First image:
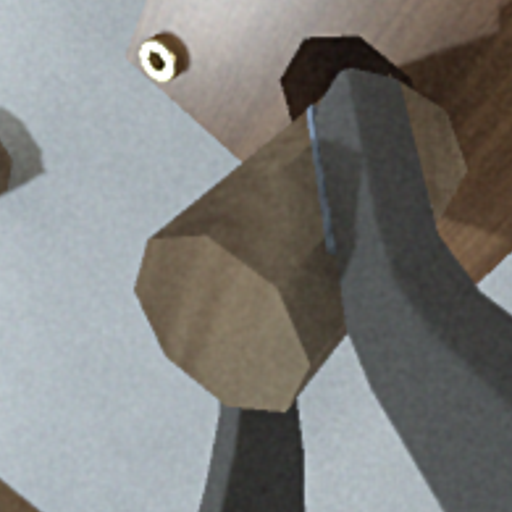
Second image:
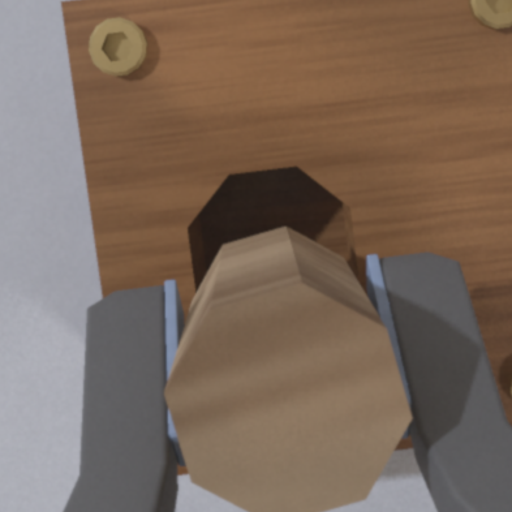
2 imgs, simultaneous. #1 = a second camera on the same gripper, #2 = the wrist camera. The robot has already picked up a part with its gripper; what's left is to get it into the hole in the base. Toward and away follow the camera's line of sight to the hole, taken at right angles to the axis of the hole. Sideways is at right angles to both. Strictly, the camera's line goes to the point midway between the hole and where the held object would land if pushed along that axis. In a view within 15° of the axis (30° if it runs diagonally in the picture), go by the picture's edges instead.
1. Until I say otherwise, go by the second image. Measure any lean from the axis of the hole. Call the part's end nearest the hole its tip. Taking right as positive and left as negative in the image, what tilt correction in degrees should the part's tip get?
2°
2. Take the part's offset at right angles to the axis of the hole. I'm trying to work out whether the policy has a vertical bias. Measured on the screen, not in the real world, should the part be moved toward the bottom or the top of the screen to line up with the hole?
Top
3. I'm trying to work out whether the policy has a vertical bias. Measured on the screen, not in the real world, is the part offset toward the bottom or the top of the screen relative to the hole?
Bottom
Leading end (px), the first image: x=389, y=149
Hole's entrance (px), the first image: x=349, y=108
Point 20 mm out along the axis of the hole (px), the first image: x=245, y=200
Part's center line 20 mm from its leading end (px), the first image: x=293, y=247
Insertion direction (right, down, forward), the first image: [0.55, -0.42, 0.73]
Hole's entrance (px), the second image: x=272, y=251
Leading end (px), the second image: x=276, y=310
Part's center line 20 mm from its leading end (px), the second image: x=282, y=361
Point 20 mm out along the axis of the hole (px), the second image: x=271, y=288
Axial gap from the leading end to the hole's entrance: 0 mm
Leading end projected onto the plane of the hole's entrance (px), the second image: x=276, y=309
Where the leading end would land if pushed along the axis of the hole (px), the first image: x=391, y=147
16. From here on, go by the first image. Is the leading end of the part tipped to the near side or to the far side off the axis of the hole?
Far side
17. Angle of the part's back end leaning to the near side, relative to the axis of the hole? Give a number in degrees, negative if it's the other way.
2
